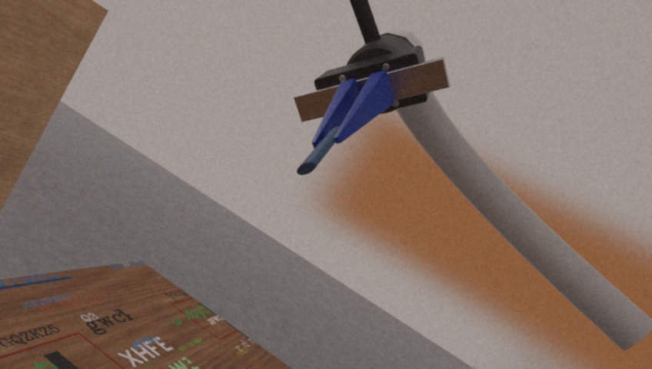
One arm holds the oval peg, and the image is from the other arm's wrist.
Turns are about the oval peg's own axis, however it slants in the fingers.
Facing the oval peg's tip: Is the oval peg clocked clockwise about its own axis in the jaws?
No

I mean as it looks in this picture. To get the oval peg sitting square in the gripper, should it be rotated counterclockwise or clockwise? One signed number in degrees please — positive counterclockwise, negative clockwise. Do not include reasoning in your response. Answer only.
-16

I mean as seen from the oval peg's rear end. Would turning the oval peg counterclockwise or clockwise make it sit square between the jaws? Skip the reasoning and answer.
Counterclockwise

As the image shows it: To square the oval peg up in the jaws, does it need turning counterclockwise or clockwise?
Clockwise
